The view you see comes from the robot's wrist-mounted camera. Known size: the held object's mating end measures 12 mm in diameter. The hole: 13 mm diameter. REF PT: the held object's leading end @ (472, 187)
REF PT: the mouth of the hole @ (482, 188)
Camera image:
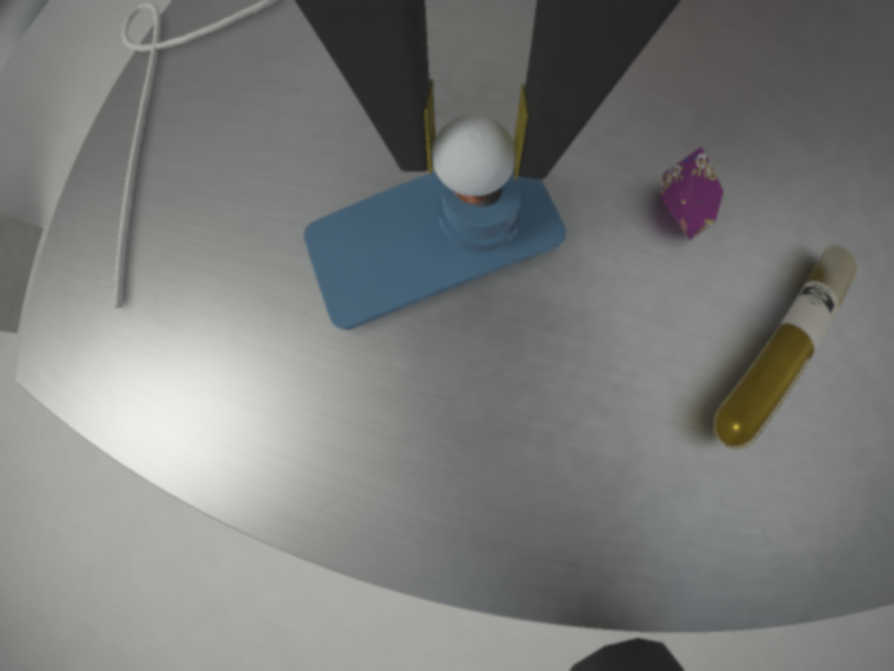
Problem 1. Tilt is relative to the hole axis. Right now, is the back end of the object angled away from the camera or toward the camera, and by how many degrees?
Toward the camera, 6 degrees

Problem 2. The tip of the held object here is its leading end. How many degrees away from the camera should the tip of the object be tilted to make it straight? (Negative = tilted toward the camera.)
-6°
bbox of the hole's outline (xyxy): [462, 171, 502, 206]
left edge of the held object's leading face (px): (454, 186)
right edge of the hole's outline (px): (502, 190)
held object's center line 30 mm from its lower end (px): (474, 148)
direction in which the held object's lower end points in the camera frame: [0.04, -0.01, 1.00]
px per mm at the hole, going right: 3.1
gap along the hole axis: 0.7 mm
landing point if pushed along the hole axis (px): (472, 188)
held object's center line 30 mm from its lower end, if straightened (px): (474, 138)
